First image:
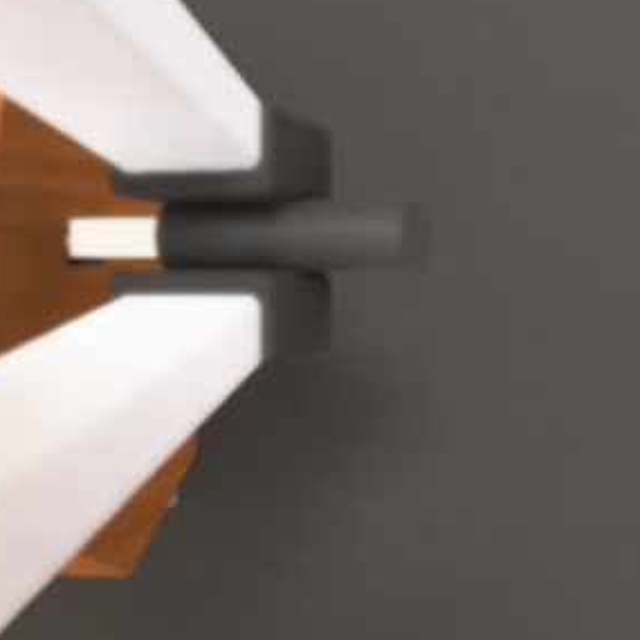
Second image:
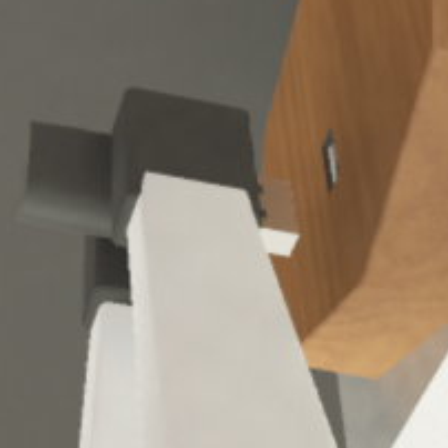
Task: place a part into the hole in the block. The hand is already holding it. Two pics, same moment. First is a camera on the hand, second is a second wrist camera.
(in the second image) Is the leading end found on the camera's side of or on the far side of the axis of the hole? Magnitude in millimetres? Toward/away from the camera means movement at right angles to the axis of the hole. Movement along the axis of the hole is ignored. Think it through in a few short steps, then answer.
The second image: leading end at [290, 218], hole at [329, 160]
The first image: leading end at [91, 239], hole at [86, 247]
Let g be the gap along the axis, d the offset away from the second image's camera, and s the offset downward in the second image
s ≈ 10.0 mm
In the second image it looks 3.9 mm out along the axis: 0.96 g + 0.27 d - 0.01 s = 3.9
In the first image it looks -1.0 mm across the axis (down is positive): -0.6 d - 0.8 s = -1.0
Solving: g = 7.4 mm, d = -11.7 mm
Answer: Camera's side, 11.7 mm

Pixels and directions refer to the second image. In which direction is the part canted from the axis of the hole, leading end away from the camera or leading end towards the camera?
Away

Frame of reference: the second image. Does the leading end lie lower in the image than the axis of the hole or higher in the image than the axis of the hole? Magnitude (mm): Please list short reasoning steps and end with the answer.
Leading end at [290, 218], hole at [329, 160]
Gap along the axis ≈ 7.4 mm
Pushed straight in, it lands at [337, 227]
Its miss has a component of 64.7 px down in the image
Scale that way ≈ 6.46 px/mm
Offset = 64.7 / 6.46 = 10.0 mm
Answer: Lower, 10.0 mm

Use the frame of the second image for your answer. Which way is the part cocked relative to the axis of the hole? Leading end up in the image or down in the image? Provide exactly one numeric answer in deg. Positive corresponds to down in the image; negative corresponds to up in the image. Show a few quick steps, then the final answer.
Leading end at [290, 218]
30 mm back along its center line: [95, 182]
If it were straight, that would be at [94, 179]
The difference has a component of 2.2 px down in the image
At about 6.85 px/mm, that's 2.2 / 6.85 = 0.3 mm
Its rear end leans asin(0.3 / 30) = 1° that way, so its leading end points up in the image
Answer: -1
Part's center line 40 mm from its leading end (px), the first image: [412, 236]
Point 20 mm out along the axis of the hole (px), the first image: [226, 242]
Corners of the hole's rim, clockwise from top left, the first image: [66, 228], [103, 230], [104, 264], [67, 266]
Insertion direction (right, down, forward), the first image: [-0.97, 0.03, 0.24]
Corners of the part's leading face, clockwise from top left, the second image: [291, 180], [300, 236], [289, 257], [281, 202]
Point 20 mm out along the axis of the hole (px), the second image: [208, 135]
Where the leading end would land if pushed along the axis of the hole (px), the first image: [35, 241]
